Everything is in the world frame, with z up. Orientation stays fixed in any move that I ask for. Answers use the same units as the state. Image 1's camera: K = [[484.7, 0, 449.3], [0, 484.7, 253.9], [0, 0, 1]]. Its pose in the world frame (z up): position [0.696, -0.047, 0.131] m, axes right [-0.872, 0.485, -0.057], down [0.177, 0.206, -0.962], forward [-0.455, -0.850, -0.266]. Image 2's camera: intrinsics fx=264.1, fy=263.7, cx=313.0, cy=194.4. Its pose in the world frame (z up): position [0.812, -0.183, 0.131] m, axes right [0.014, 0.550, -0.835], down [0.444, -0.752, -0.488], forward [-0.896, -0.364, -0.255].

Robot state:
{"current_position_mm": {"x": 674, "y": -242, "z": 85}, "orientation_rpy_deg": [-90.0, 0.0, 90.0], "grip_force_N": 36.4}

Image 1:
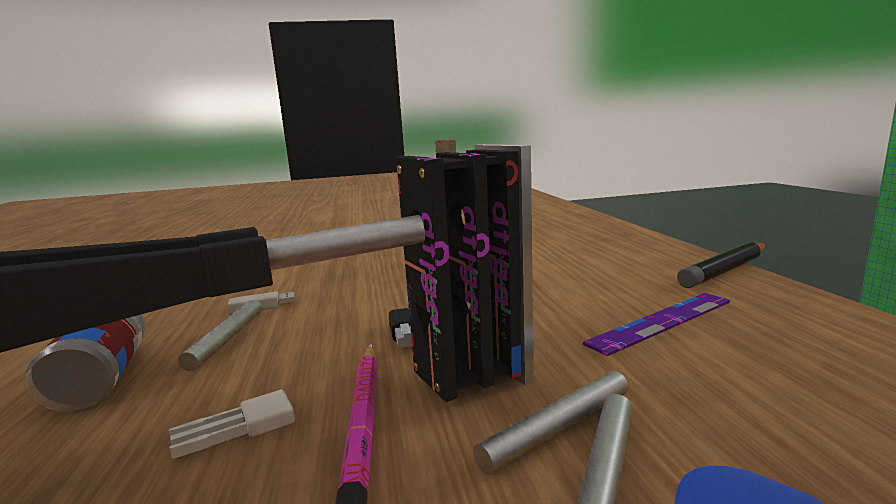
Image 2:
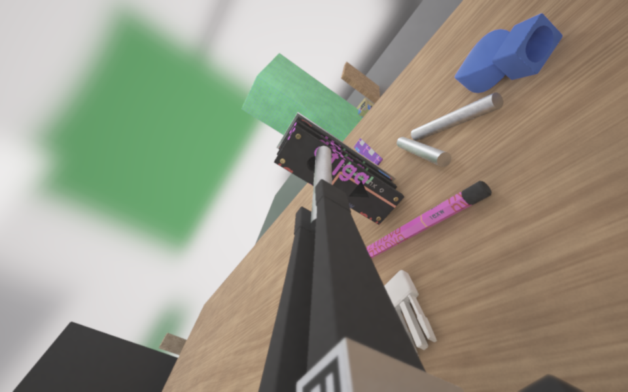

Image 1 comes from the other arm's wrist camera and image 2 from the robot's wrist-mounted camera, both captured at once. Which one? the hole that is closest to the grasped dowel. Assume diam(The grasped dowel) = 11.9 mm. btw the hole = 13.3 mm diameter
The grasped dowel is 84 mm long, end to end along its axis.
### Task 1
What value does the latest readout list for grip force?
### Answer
36.4 N
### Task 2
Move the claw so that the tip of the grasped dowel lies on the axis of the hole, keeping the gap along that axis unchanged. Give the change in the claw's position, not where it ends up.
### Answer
{"x": 0, "y": -12, "z": -1}
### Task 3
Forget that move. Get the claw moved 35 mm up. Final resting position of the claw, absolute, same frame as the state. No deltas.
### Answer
{"x": 674, "y": -242, "z": 120}
